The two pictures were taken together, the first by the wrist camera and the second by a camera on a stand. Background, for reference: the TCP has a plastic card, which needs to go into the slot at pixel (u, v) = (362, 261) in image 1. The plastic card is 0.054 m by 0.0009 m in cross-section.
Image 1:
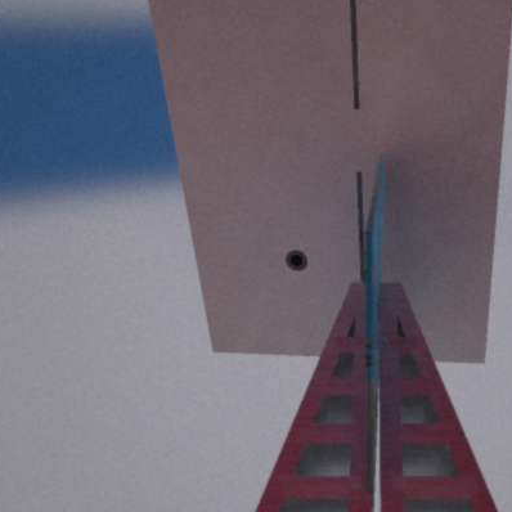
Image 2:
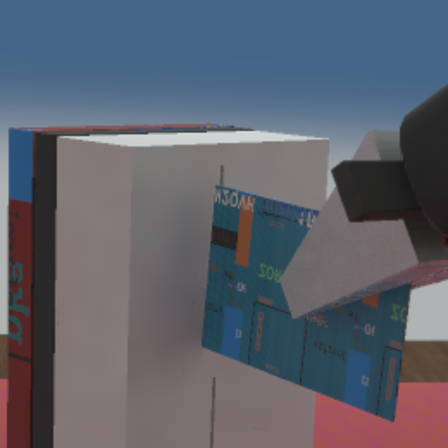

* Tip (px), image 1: (381, 247)
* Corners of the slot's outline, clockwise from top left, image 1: (356, 174), (361, 174), (367, 337), (362, 337)
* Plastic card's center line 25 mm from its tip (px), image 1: (379, 275)
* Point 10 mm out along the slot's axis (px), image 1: (357, 274)
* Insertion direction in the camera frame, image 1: [0.13, -0.43, 0.90]
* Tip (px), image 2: (209, 266)
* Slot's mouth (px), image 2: (219, 248)
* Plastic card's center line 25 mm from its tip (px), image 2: (260, 283)
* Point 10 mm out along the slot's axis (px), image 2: (241, 252)
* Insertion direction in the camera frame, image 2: [-0.74, -0.17, 0.65]
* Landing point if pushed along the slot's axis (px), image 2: (205, 266)
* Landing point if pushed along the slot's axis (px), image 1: (381, 245)
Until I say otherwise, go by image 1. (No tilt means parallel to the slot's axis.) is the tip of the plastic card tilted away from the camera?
yes
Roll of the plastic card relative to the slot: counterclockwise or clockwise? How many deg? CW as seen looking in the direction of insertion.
1° clockwise
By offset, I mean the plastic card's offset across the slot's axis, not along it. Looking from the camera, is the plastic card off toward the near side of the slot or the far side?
Near side
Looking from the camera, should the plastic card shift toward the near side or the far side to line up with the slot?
Far side
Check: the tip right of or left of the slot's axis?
Right
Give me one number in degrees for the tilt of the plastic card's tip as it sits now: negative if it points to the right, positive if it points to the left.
+4°
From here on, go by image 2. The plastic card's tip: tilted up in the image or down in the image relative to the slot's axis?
Up
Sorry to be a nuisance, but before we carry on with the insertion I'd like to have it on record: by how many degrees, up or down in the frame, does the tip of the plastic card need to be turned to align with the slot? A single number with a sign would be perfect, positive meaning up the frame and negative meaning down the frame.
-4°
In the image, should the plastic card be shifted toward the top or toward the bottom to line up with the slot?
Toward the top
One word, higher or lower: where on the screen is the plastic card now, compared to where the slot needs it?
lower
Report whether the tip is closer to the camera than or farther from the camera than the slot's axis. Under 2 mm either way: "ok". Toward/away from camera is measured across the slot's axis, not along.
Closer
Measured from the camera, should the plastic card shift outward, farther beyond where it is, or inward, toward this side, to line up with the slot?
Outward
